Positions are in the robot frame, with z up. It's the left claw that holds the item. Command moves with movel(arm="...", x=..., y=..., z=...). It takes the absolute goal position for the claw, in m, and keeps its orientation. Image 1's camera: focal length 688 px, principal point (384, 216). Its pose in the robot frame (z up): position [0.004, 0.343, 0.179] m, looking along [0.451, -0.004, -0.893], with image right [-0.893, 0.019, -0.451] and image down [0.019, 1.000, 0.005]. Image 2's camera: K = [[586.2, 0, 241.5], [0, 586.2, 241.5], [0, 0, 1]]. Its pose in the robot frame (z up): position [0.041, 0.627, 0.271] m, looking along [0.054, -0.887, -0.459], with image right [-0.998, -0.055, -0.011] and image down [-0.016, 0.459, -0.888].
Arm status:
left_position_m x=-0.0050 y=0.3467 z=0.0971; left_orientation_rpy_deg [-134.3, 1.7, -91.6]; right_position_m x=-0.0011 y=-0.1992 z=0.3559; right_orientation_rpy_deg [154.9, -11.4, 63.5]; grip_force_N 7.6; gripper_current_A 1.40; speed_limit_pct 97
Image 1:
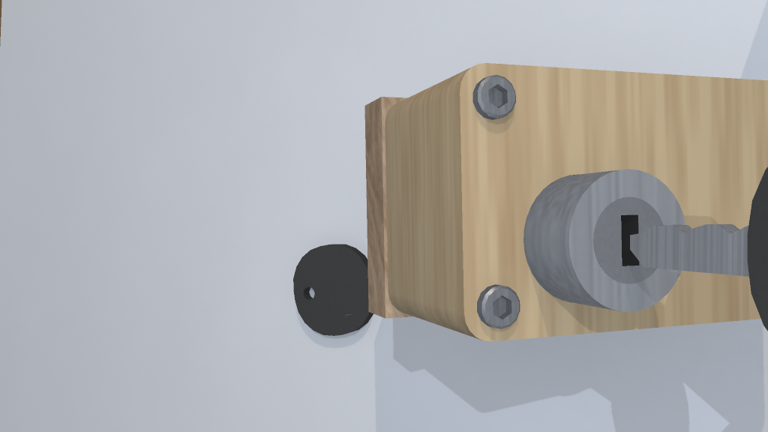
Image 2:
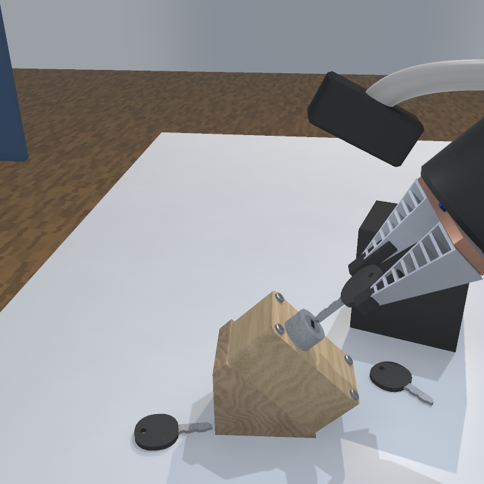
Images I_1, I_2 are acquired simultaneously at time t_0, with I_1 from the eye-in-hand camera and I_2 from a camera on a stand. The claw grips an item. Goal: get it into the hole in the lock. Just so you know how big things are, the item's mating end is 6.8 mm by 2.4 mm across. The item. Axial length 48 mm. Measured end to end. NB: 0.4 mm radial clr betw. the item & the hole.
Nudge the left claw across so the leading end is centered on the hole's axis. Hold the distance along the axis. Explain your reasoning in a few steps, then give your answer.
Now at x=-0.0050 y=0.3467 z=0.0971
Move by x=-0.0006 y=-0.0002 z=-0.0007
x: -0.0050 - 0.0006 = -0.0056
y: 0.3467 - 0.0002 = 0.3465
z: 0.0971 - 0.0007 = 0.0964
Answer: movel(arm="left", x=-0.0056, y=0.3465, z=0.0964)
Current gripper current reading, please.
1.40 A
